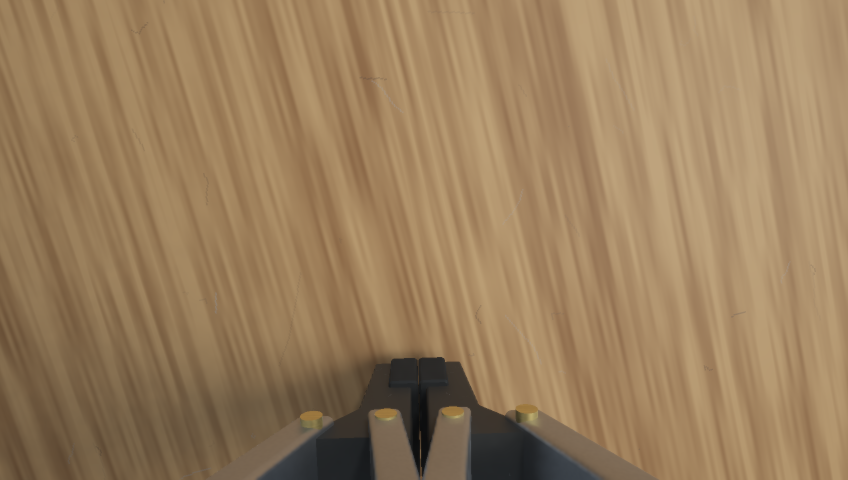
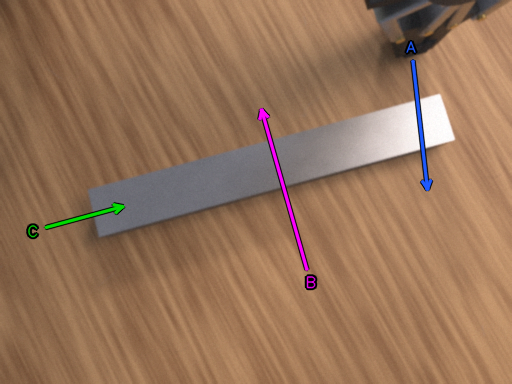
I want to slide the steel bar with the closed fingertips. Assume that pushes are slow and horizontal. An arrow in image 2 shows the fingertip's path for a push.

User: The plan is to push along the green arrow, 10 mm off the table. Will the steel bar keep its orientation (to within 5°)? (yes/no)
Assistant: yes
